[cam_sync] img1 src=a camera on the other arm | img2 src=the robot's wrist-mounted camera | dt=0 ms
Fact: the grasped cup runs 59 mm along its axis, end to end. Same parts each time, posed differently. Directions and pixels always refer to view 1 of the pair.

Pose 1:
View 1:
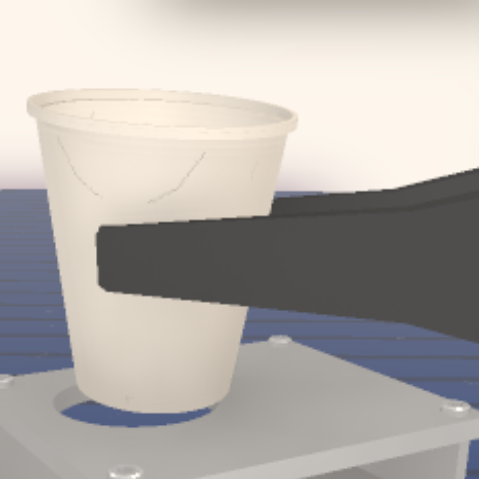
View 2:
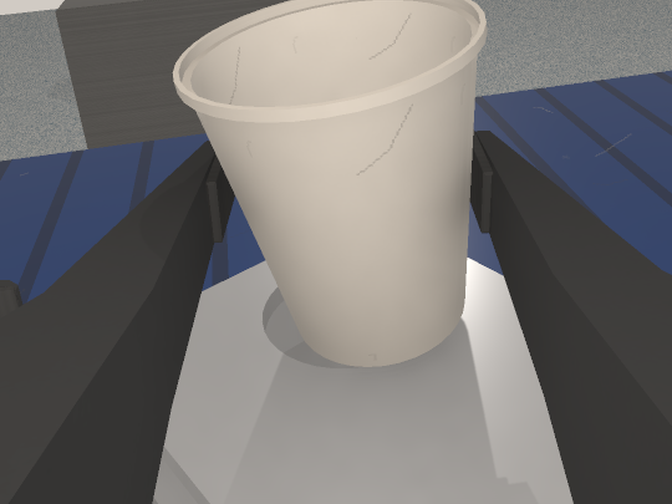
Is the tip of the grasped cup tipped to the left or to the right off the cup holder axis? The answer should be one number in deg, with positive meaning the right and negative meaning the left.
-2

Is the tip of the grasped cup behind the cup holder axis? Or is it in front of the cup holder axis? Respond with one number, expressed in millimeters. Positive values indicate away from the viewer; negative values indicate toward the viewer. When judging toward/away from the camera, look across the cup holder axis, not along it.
+5.6

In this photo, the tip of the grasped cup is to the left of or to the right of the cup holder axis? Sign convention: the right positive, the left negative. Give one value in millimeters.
+4.0

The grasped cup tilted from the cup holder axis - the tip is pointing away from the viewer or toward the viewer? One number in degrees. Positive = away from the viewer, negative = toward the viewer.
+6
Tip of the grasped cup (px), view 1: (153, 381)

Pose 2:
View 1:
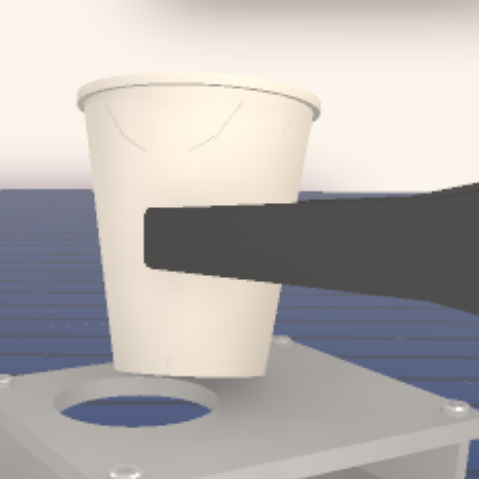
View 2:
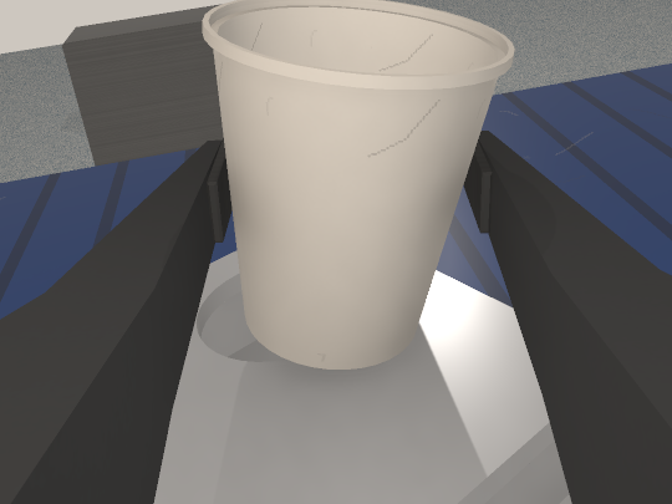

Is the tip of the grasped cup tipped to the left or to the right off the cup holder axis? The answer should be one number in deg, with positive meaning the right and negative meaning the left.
-2

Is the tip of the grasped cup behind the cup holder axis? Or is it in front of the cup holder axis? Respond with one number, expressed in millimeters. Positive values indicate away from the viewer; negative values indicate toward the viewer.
+9.5

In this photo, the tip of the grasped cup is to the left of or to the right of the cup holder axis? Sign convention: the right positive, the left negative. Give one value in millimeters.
+12.2

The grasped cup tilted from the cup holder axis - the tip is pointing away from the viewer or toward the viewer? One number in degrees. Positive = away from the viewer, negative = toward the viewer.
-12
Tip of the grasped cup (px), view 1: (189, 371)
